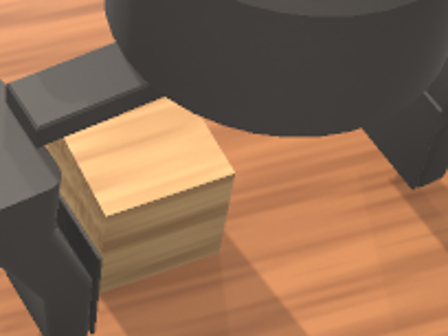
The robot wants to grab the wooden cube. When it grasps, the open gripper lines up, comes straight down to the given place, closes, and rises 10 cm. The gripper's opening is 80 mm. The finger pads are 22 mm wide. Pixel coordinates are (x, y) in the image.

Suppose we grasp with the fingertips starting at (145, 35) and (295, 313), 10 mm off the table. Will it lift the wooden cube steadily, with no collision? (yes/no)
yes
